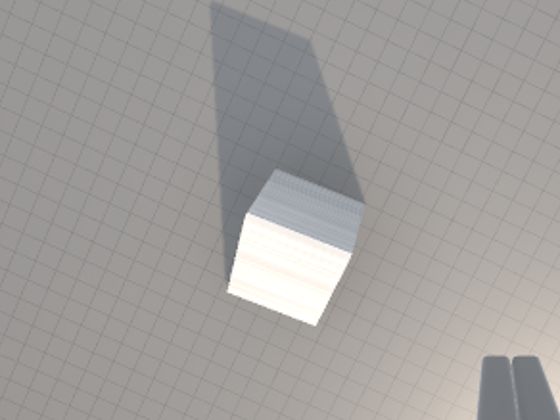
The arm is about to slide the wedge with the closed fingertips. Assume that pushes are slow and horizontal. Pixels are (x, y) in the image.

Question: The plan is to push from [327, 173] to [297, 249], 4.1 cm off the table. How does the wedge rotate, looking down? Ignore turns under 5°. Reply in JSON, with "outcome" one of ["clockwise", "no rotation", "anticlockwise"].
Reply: {"outcome": "no rotation"}
